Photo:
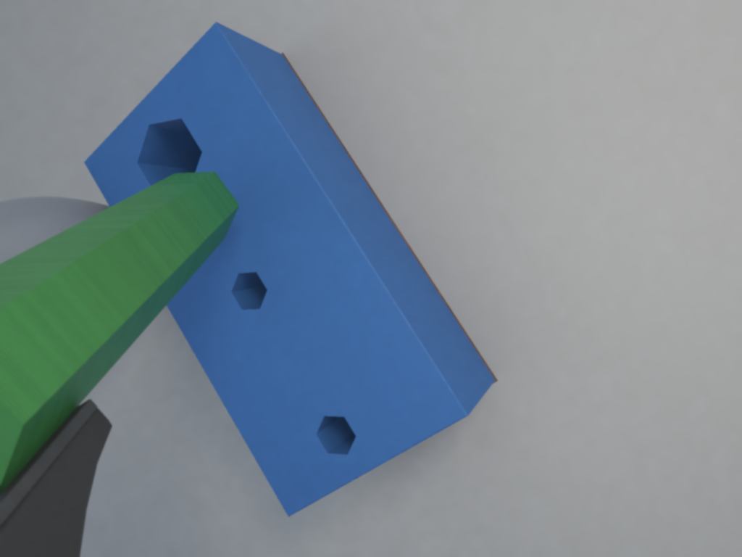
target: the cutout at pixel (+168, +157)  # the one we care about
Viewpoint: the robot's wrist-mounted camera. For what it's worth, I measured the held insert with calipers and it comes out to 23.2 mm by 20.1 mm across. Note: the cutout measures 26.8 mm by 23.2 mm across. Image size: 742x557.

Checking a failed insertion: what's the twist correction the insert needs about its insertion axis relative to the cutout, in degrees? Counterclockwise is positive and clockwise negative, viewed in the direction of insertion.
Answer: 5°

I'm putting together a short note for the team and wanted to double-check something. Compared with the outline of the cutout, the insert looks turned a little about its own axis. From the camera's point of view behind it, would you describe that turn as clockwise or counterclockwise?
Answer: Clockwise

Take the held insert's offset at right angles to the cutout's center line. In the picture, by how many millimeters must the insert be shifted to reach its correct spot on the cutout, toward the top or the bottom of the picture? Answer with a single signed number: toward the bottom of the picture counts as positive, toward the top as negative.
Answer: -14.1 mm

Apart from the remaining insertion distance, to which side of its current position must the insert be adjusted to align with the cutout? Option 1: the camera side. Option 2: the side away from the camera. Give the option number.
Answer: 2

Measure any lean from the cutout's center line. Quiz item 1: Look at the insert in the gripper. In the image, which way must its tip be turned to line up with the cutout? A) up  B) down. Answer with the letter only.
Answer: B

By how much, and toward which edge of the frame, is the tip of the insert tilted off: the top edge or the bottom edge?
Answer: 11° toward the top edge

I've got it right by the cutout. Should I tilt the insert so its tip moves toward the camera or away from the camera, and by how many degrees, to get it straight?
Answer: Tip toward the camera, 24°

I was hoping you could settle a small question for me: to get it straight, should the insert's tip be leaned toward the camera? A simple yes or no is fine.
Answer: Yes
